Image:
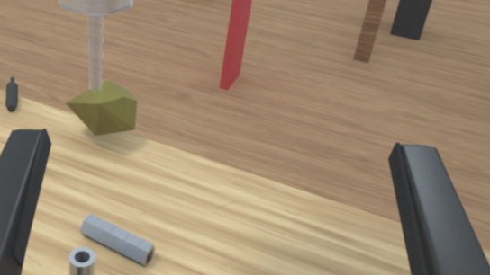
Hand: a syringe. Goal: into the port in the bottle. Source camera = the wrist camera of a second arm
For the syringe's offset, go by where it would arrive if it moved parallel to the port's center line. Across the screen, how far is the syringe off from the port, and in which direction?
3 mm to the right
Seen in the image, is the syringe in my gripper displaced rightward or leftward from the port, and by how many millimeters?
Rightward, 3 mm
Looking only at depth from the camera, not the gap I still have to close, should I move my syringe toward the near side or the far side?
Toward the near side.
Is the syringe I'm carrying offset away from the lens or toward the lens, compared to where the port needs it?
It's offset away from the lens.
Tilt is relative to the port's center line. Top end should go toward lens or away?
toward
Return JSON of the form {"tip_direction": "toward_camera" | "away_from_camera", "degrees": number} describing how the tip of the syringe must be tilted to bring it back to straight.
{"tip_direction": "away_from_camera", "degrees": 4}
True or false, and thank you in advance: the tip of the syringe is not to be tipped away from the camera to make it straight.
False
